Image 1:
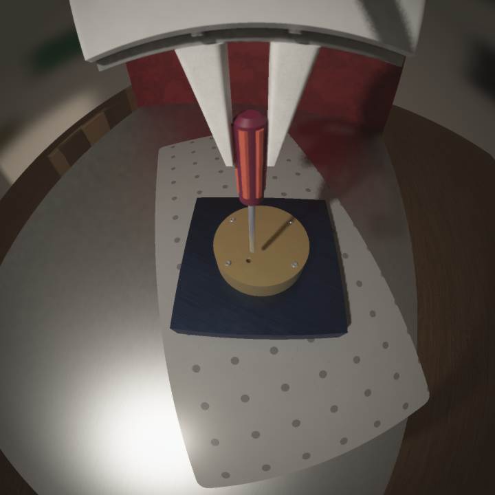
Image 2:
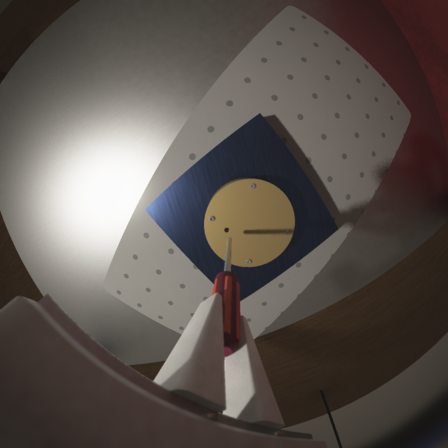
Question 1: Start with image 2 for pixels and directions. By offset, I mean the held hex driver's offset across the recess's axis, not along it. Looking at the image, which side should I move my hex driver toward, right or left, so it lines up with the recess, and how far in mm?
Left, 2.3 mm

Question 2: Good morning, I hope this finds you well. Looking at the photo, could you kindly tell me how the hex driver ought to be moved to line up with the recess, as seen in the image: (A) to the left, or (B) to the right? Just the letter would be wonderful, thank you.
A

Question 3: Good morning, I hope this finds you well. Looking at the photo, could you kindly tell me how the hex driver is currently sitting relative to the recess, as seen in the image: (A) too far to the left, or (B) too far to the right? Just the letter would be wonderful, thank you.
B

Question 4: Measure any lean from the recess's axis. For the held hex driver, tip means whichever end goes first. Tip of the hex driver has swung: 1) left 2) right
2

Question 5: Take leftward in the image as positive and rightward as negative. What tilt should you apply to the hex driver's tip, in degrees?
3.2°

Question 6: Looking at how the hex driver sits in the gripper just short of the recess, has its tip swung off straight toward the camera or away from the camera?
Its tip has swung 2.3° toward the camera.

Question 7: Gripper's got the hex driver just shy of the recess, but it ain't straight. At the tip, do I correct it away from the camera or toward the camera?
Away

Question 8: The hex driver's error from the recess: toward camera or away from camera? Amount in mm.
Away from camera, 3.3 mm.

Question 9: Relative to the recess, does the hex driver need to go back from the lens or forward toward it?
Forward toward the lens, 3.3 mm.
